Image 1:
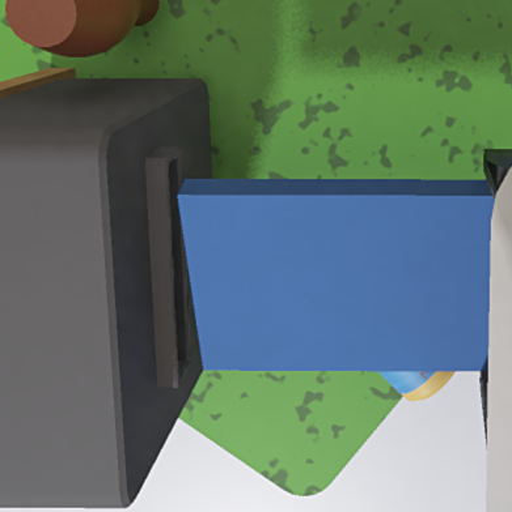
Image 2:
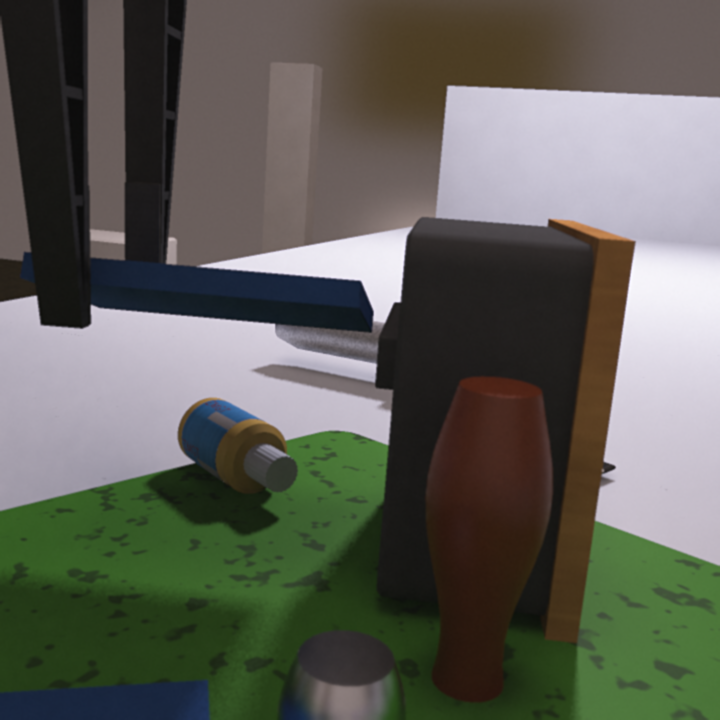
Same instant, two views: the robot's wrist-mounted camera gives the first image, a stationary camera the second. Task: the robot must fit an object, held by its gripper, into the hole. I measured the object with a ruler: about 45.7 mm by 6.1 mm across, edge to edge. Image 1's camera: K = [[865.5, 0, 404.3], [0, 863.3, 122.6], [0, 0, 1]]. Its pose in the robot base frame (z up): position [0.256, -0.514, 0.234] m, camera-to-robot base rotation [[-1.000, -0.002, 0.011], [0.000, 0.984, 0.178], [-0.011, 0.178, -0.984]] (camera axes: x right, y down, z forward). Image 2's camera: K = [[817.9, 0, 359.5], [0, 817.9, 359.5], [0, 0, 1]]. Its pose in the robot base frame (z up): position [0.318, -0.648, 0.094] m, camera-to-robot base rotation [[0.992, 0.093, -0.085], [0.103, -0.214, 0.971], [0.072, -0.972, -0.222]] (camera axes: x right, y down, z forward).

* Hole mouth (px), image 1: (179, 267)
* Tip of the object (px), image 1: (194, 278)
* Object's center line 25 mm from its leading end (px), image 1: (312, 279)
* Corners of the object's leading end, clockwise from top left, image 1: (184, 178), (208, 351), (203, 370), (176, 194)
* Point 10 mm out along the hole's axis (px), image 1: (225, 267)
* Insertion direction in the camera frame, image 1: [-1.00, 0.00, 0.01]
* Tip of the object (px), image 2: (367, 309)
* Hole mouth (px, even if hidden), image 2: (385, 340)
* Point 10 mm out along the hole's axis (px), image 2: (345, 336)
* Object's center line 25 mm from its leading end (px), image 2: (267, 300)
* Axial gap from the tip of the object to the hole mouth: 4.9 mm
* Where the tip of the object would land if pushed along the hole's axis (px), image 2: (387, 311)
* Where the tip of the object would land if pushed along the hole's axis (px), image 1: (170, 278)

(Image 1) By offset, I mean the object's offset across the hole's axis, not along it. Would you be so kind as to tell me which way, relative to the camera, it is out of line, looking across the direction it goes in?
Toward the camera

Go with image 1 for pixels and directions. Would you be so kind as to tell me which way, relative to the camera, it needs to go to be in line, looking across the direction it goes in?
Away from the camera

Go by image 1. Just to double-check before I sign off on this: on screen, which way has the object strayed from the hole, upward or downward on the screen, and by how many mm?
Downward, 2.4 mm

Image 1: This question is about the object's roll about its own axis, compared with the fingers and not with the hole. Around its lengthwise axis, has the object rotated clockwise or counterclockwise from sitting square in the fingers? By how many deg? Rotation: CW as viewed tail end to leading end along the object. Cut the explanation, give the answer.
18 degrees counterclockwise

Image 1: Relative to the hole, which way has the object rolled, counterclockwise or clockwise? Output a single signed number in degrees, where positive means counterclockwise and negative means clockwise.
18
